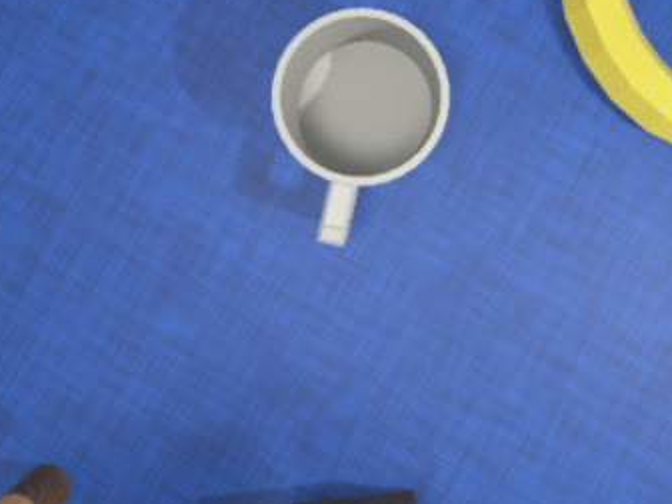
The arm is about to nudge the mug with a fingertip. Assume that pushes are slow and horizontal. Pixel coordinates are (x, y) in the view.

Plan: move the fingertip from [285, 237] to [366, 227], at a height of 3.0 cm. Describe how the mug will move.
It slides, and turns counterclockwise by about 20° (seen from above).
